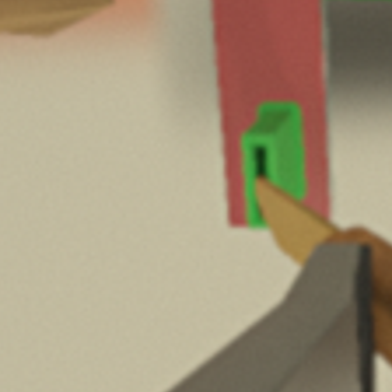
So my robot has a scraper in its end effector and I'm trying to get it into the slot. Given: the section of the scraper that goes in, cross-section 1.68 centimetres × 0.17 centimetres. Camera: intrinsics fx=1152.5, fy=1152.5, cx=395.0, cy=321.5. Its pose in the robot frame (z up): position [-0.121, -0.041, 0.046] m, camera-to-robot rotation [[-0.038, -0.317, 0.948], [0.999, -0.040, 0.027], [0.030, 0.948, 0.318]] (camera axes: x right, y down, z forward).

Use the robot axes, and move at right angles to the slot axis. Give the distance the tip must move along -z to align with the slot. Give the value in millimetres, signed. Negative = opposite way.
3.4
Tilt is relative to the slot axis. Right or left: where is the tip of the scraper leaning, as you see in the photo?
left
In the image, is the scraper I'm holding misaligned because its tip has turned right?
No
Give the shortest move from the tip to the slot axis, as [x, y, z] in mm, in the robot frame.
[0.1, -1.3, -3.4]
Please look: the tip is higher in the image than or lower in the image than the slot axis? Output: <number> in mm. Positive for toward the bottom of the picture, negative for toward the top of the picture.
3.4
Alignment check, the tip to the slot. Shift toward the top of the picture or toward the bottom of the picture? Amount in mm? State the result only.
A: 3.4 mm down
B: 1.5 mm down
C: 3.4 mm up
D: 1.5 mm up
C
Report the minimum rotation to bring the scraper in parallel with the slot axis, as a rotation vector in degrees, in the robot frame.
[0, 0, 22]
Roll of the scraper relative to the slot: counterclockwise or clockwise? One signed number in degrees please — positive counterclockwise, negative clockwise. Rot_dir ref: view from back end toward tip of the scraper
14
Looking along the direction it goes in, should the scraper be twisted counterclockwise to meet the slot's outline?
No.
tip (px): x=261, y=206
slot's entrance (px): x=261, y=182
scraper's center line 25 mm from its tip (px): x=291, y=228
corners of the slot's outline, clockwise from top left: x=252, y=145, x=264, y=145, x=269, y=218, x=258, y=219
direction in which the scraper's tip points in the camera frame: [-0.36, -0.28, 0.89]
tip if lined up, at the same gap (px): x=255, y=191
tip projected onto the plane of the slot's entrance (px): x=267, y=196
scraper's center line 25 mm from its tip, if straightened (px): x=245, y=232
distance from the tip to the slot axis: 3.6 mm
